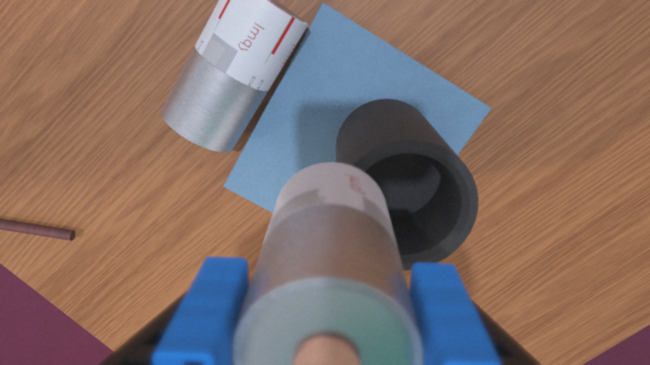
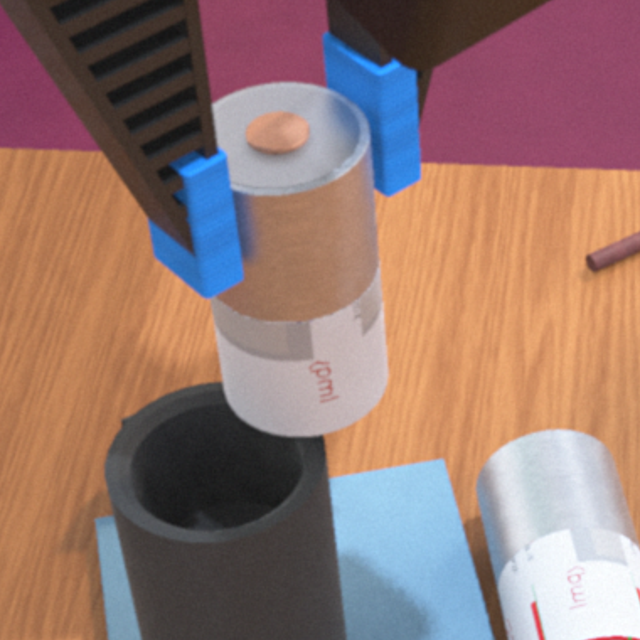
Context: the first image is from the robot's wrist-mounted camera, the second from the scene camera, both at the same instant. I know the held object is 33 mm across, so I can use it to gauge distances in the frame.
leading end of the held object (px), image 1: [331, 214]
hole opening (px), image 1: [406, 208]
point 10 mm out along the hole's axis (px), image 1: [411, 222]
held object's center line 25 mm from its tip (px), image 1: [329, 256]
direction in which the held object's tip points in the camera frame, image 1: [0.02, -0.35, 0.94]
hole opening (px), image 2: [215, 458]
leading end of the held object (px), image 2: [306, 379]
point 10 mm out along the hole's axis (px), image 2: [209, 423]
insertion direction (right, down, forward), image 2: [0.04, 0.71, 0.70]
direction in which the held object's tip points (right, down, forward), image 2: [0.04, 0.71, 0.70]
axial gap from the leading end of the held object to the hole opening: 6.8 mm
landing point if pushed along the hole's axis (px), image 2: [309, 403]
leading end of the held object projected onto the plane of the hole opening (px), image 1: [331, 205]

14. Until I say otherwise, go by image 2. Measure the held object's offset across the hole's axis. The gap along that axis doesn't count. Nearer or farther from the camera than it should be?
farther

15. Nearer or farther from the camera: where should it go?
nearer

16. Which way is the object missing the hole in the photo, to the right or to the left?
It's missing it to the right.

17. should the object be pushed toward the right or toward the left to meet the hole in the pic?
toward the left
